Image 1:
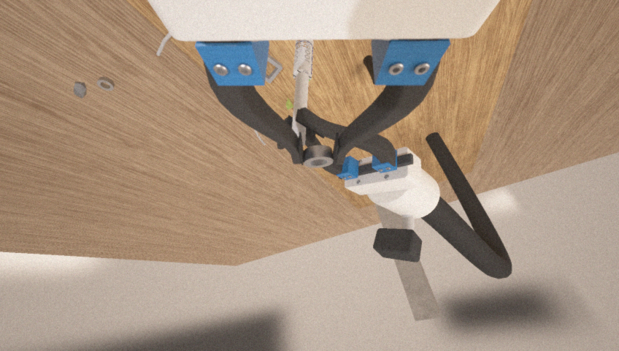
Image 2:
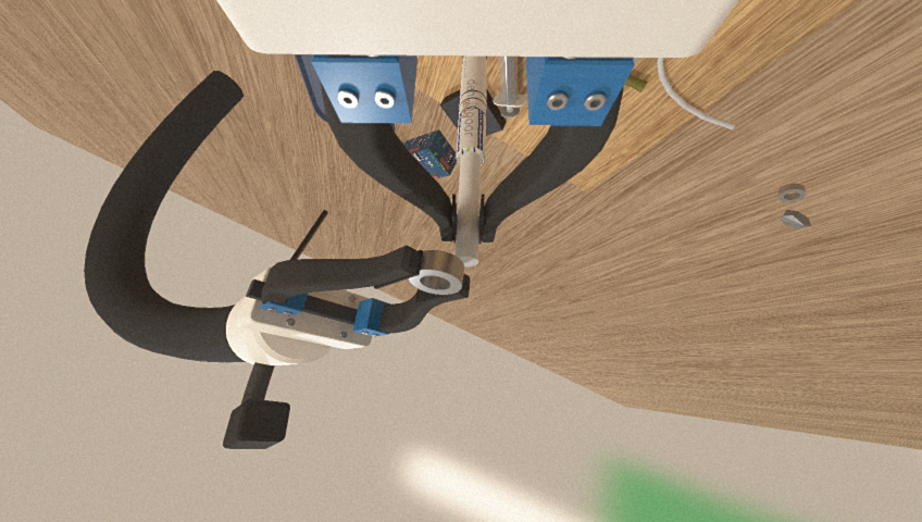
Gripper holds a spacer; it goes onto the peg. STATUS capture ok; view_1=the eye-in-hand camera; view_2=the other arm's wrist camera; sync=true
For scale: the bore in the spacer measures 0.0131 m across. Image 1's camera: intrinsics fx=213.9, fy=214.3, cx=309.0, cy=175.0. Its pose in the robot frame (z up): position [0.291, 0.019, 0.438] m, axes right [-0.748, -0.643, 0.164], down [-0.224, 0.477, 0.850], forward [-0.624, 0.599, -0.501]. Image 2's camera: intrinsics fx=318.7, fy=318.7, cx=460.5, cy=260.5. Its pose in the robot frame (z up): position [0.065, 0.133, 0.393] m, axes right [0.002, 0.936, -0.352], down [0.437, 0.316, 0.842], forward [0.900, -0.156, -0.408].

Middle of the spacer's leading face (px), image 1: (317,151)
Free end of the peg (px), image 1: (298,143)
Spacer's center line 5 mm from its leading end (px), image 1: (318,157)
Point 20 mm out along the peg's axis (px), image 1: (296,168)
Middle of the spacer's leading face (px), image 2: (439,263)
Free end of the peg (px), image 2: (466,261)
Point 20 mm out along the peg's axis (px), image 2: (464,302)
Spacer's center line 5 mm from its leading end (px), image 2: (437,273)
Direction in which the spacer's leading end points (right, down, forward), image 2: [0.13, -0.85, 0.50]
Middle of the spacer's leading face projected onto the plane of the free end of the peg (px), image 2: (440,250)
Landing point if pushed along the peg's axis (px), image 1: (317,143)

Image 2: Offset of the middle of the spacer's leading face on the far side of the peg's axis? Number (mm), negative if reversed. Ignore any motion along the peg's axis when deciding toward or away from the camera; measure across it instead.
-9.7

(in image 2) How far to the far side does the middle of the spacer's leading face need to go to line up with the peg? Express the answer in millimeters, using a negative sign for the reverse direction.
+9.7

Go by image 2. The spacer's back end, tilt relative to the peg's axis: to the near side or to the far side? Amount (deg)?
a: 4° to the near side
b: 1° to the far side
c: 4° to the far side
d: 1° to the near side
a

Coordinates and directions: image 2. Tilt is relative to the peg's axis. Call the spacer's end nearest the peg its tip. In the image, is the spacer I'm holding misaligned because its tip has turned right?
Yes
